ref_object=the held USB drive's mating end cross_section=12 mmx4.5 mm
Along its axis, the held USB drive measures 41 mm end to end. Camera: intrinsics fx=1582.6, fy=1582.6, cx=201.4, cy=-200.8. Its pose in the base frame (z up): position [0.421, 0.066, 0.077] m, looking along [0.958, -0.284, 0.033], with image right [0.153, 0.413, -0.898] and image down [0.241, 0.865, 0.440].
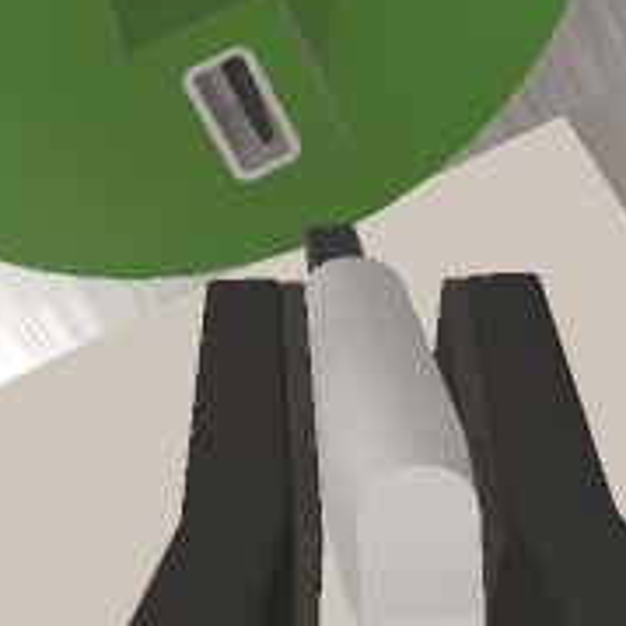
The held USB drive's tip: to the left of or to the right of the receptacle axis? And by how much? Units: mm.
right, 3.0 mm
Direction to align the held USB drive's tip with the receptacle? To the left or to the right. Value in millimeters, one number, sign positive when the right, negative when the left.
-3.0
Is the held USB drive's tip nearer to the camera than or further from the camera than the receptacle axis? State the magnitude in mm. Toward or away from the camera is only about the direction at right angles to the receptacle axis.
further, 10.6 mm
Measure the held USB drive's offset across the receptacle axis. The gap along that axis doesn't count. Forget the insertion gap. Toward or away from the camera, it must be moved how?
Toward the camera
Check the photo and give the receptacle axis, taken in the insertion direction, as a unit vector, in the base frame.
[0.77, -0.64, 0.00]
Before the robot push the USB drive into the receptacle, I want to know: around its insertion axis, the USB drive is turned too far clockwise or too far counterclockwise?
Too far clockwise
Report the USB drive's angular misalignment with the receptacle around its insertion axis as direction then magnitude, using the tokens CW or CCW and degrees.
CW 22
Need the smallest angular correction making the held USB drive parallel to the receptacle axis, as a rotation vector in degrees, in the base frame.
[1, 1, -14]
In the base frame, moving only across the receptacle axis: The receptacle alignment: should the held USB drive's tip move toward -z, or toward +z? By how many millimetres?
+z, 1.4 mm
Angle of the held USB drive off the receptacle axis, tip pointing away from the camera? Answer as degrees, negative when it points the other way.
14
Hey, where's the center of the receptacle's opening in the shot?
(242, 114)
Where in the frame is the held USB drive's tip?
(332, 285)
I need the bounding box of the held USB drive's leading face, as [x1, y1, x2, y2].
[304, 221, 360, 348]
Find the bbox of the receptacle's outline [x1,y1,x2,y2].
[191, 53, 293, 173]
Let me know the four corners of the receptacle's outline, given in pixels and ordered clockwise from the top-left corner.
(191, 77), (240, 53), (293, 150), (245, 173)
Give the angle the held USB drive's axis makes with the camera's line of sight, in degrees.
28 deg
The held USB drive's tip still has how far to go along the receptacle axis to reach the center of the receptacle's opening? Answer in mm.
14.8 mm
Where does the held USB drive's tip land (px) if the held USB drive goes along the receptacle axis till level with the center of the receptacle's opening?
(299, 189)
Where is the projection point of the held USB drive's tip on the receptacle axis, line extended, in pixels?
(271, 206)
